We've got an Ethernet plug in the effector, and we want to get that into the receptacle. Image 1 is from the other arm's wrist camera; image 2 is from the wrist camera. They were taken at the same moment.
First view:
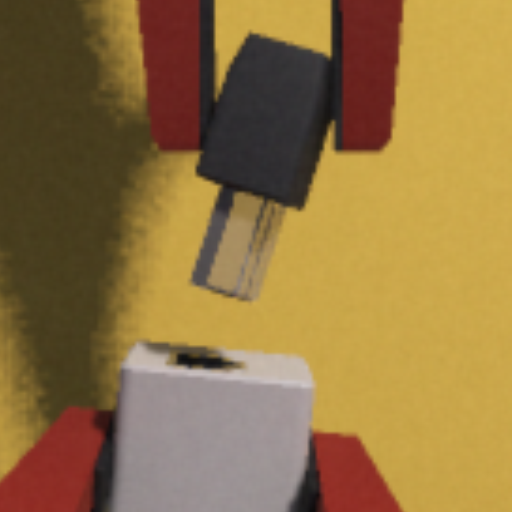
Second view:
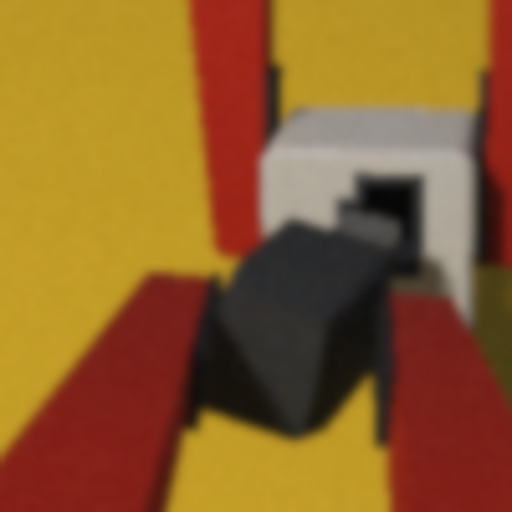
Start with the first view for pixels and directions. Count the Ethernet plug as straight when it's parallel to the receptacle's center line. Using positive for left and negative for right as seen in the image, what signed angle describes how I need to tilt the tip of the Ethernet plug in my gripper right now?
-12.2°
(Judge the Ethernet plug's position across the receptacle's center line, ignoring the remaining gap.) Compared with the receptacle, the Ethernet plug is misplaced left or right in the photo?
Right
